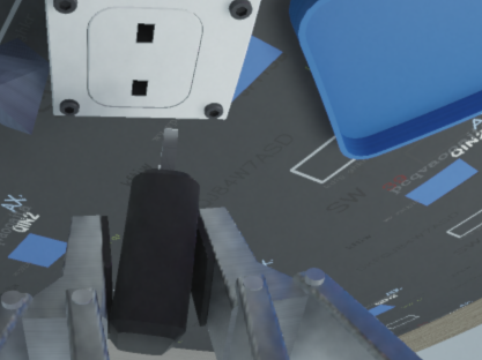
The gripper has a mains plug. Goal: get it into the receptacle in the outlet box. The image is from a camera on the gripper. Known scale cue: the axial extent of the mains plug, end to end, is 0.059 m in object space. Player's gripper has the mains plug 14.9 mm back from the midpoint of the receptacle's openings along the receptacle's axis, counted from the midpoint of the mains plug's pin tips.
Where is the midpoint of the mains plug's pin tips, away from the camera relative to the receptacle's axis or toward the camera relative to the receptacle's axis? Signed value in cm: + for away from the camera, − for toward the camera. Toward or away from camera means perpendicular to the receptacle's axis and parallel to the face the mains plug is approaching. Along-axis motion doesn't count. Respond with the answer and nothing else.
2.49
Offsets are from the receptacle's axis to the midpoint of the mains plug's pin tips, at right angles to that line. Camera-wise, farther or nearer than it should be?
Farther
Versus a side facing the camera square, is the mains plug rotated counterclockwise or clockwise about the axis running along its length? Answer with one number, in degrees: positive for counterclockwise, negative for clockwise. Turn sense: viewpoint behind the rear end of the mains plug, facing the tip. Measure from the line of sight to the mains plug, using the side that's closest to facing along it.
-2
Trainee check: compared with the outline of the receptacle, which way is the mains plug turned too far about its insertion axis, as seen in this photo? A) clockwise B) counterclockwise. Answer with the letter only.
B
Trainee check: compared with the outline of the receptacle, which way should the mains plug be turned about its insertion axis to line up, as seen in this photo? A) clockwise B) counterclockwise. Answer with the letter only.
A
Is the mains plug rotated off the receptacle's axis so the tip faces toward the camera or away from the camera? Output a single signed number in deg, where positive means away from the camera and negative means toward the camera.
-6
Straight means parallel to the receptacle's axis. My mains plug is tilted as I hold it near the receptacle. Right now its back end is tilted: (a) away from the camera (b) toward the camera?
a
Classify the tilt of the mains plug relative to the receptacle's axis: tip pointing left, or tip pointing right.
right
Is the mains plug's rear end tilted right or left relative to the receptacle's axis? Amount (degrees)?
left, 9°
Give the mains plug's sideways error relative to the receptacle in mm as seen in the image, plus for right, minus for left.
+5.3 mm
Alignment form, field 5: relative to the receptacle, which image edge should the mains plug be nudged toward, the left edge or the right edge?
Left edge
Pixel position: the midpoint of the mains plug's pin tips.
[167, 152]
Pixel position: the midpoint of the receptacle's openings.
[142, 62]
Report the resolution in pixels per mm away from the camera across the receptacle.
2.5
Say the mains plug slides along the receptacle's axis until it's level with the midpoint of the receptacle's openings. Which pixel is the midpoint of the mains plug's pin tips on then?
[164, 115]
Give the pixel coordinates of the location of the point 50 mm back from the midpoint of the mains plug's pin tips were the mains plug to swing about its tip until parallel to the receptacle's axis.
[177, 307]
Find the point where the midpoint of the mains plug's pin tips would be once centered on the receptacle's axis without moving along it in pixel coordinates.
[145, 99]
